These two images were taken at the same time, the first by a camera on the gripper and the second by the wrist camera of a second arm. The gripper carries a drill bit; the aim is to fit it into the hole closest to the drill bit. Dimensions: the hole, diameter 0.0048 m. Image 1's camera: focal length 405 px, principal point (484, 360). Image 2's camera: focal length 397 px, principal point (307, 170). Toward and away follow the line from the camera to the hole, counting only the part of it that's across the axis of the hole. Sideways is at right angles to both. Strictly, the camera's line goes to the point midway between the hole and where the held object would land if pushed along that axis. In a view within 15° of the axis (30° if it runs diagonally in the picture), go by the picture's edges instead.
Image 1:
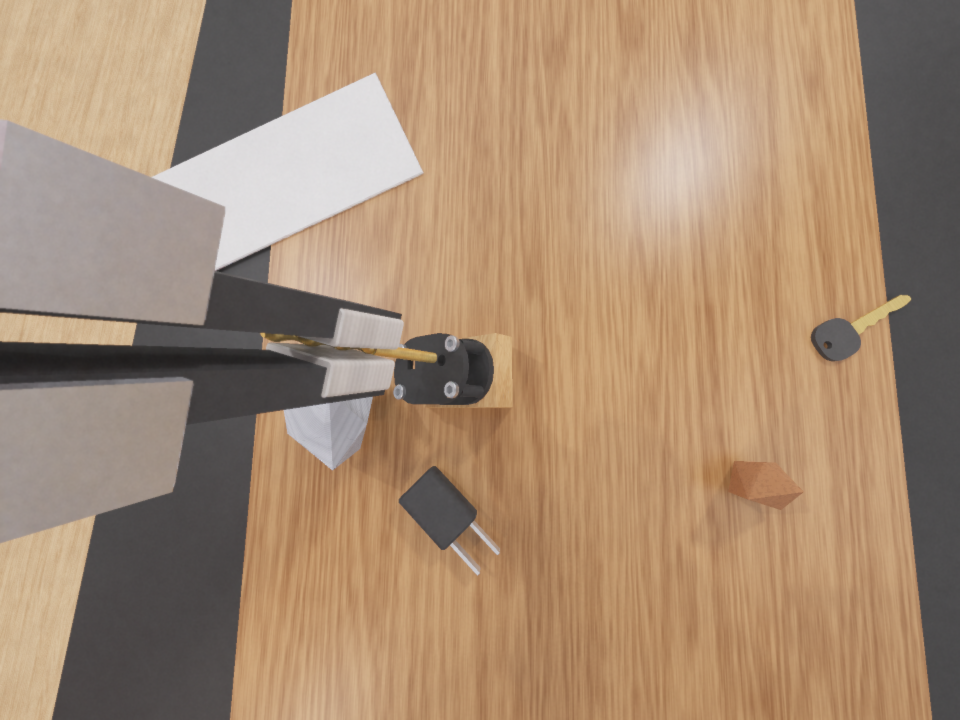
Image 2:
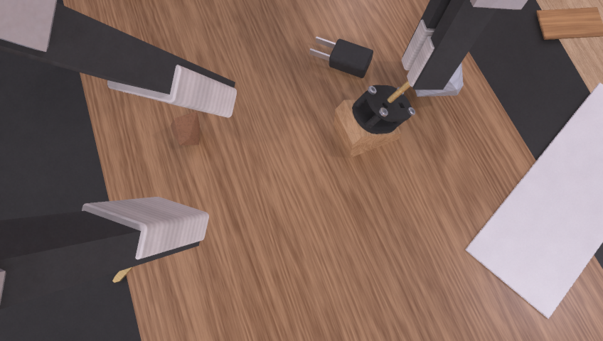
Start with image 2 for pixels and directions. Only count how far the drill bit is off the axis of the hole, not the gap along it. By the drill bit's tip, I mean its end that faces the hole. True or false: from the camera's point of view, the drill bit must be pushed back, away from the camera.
True
